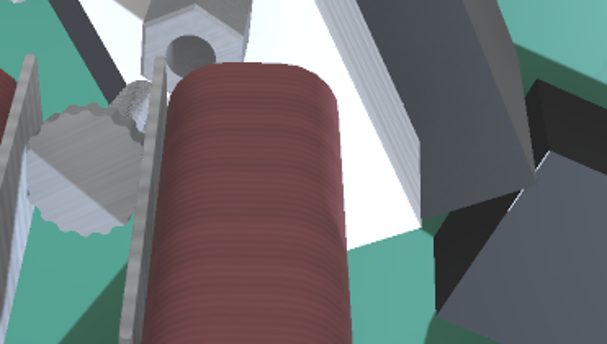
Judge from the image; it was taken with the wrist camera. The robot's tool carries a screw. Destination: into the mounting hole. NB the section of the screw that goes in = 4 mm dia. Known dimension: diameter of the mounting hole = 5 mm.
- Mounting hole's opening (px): [190, 57]
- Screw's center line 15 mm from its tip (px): [113, 137]
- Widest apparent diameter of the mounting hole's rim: 51 px
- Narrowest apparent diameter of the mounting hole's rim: 44 px
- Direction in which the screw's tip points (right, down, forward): [0.07, -0.26, 0.96]
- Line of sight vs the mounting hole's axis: 30 degrees
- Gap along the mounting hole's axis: 9.2 mm
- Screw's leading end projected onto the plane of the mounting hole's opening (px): [157, 52]

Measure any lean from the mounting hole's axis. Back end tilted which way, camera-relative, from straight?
Toward the camera.

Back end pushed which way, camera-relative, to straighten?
Away from the camera.
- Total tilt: 18 degrees
